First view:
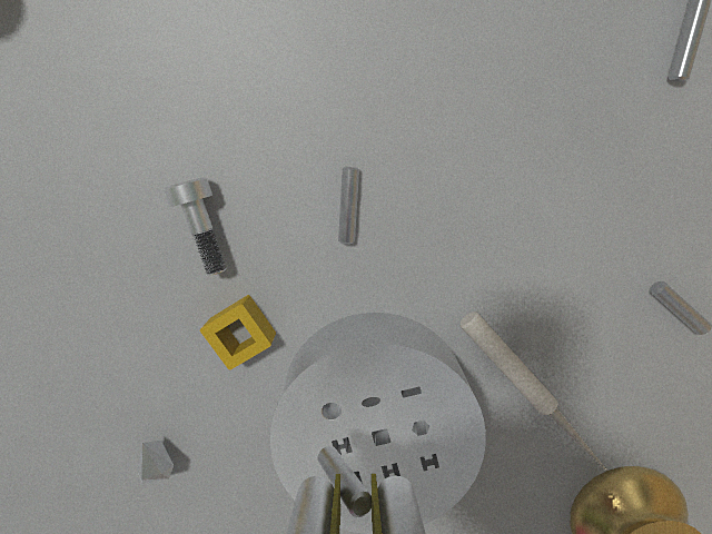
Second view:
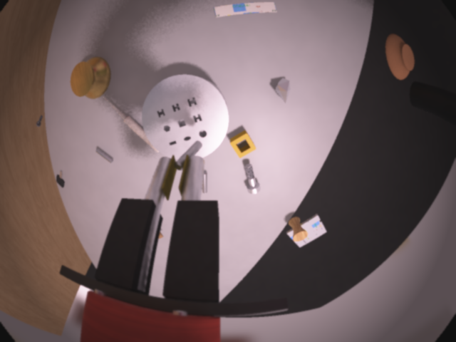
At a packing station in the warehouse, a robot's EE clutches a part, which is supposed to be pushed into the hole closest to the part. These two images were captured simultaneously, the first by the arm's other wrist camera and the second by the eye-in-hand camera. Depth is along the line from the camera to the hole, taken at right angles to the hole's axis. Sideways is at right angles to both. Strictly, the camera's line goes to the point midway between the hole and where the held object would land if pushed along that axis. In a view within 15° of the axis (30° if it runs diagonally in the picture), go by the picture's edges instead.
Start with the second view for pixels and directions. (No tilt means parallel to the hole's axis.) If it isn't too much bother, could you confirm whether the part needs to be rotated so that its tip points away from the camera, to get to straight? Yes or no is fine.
Yes
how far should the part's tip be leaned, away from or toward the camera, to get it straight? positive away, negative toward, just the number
+18°
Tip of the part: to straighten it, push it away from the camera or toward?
Away
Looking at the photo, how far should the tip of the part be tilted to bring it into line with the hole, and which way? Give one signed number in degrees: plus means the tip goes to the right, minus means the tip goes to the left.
-15°
